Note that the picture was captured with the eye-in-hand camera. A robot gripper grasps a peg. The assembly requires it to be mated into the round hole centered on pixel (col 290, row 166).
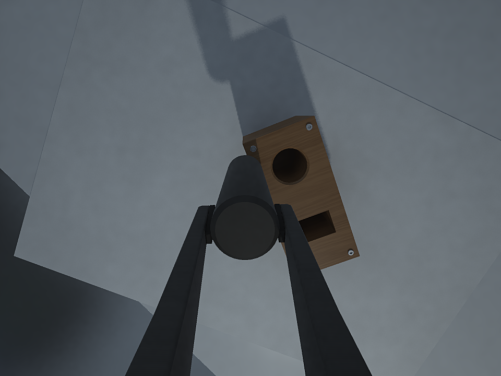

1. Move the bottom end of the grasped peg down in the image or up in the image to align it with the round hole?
up
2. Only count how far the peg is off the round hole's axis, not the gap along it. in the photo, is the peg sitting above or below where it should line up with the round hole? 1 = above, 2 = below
2
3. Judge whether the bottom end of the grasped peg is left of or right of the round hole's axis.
left
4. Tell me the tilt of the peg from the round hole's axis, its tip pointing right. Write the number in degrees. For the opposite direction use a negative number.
0
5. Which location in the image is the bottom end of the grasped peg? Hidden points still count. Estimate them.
(245, 172)
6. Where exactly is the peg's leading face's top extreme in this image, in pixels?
(245, 157)
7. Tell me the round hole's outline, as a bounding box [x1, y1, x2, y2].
[272, 148, 307, 183]
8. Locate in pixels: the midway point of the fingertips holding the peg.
(244, 208)
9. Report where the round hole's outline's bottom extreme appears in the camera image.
(289, 183)
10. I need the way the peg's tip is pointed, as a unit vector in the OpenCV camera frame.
[0.00, -0.24, 0.97]
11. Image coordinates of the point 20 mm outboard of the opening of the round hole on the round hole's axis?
(295, 171)
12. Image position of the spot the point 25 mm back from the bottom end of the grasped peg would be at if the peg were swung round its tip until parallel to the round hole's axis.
(245, 180)
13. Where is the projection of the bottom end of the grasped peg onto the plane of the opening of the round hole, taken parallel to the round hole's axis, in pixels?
(245, 171)
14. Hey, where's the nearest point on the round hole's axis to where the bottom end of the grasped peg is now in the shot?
(290, 166)
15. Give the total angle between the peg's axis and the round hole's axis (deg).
0
